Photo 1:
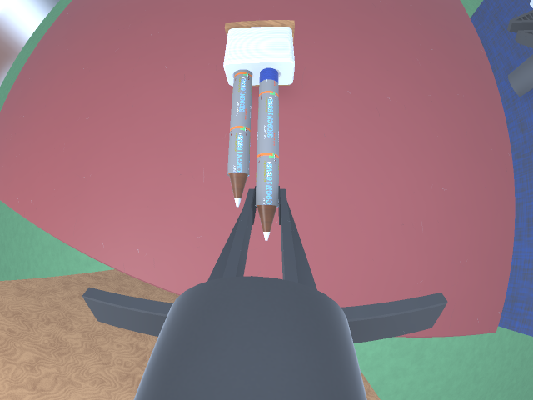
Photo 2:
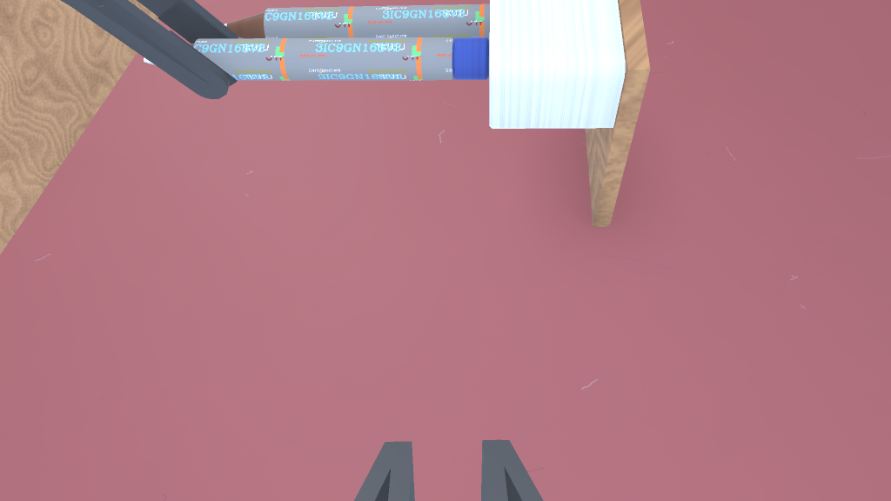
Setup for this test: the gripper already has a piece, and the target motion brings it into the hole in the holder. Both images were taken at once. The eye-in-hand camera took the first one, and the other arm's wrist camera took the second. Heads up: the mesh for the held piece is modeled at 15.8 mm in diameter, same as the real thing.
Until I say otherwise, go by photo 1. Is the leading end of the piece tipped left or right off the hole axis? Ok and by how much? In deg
Right, 1 degree
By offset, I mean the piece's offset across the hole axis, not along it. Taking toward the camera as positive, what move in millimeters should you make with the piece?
-3 mm
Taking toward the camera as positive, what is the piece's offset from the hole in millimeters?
3 mm
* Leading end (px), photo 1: (269, 73)
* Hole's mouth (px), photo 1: (271, 75)
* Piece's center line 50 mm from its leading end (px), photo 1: (268, 123)
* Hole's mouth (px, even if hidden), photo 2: (489, 68)
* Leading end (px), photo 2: (489, 58)
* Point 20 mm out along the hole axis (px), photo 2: (437, 68)
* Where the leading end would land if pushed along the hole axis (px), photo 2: (489, 58)
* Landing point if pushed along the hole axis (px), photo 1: (269, 72)
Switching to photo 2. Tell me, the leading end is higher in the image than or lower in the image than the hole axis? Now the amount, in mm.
Higher, 3 mm
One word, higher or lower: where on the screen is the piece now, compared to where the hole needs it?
higher
